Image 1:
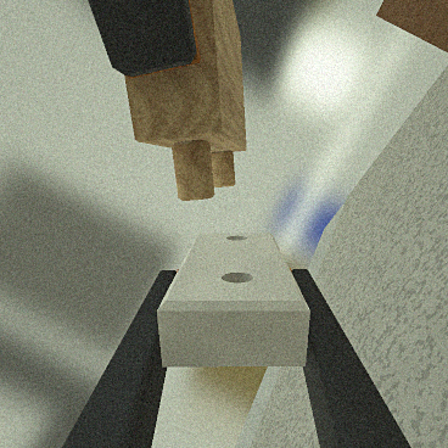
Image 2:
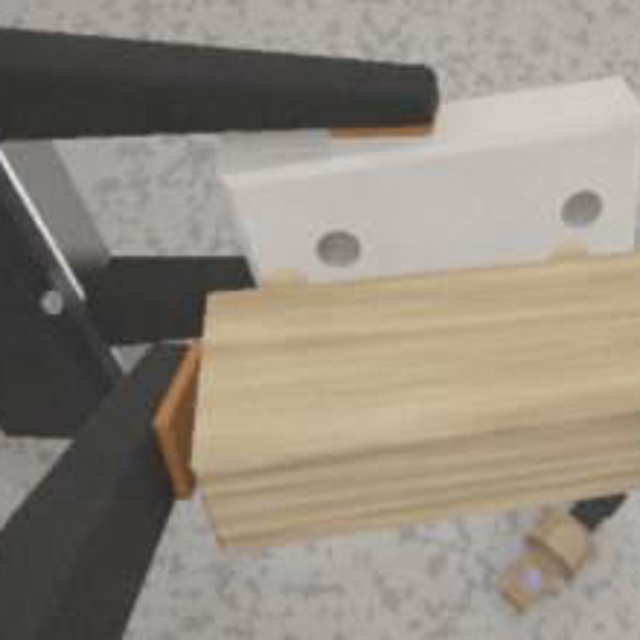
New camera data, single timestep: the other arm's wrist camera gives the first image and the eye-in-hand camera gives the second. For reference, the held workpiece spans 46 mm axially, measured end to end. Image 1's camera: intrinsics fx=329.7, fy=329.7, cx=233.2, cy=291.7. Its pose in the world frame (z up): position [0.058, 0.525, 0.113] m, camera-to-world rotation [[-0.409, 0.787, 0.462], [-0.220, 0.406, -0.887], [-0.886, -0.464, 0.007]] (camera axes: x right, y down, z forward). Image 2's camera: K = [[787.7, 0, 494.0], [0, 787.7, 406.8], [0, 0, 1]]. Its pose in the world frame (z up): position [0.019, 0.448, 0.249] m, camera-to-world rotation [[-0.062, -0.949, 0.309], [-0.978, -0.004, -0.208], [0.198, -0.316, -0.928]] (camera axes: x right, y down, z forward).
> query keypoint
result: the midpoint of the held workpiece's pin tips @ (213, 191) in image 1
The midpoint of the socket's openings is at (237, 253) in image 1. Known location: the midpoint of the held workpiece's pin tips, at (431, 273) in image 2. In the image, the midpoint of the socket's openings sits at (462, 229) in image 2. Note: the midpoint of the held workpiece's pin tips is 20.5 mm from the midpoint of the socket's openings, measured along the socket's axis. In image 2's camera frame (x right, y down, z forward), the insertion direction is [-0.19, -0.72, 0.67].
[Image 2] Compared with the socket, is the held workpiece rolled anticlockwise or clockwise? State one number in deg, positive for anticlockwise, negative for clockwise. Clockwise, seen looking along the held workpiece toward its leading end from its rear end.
-5
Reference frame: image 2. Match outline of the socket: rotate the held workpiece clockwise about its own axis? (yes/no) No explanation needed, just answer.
no
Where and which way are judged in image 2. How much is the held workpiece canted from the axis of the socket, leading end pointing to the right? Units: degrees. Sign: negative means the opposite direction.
-2
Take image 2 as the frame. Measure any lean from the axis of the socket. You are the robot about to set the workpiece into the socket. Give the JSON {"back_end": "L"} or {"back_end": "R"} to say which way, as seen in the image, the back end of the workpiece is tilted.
{"back_end": "R"}
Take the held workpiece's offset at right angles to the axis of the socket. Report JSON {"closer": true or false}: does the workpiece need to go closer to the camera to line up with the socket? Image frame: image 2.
{"closer": false}
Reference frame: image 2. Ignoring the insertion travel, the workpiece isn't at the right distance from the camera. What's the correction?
Move it farther from the camera.
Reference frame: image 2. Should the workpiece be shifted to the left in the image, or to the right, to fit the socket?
It should be shifted to the right.
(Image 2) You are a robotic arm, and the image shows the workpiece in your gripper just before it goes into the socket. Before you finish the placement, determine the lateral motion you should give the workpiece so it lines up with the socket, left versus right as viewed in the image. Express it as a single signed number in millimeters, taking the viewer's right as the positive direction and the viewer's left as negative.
+7.2 mm
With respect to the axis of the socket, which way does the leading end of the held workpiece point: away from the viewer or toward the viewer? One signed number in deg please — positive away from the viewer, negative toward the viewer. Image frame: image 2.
+4
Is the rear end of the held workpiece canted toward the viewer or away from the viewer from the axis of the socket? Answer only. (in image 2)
toward
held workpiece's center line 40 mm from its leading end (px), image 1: (198, 19)
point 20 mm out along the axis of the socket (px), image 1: (236, 190)
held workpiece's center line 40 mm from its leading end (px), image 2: (477, 439)
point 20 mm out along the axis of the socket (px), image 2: (480, 294)
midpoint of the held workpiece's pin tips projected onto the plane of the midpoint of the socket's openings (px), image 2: (416, 206)
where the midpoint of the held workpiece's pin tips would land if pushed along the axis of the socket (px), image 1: (215, 260)
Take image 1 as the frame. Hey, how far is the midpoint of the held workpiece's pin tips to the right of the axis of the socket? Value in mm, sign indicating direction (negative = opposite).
-6.8
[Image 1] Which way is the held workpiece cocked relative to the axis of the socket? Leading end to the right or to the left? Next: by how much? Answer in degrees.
right, 4°
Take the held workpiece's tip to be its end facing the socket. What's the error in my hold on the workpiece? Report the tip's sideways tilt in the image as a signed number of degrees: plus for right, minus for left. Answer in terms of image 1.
4°
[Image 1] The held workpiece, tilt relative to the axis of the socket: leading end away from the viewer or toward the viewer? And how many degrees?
toward, 1°
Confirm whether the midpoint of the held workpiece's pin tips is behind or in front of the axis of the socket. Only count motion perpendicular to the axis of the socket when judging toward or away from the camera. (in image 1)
in front
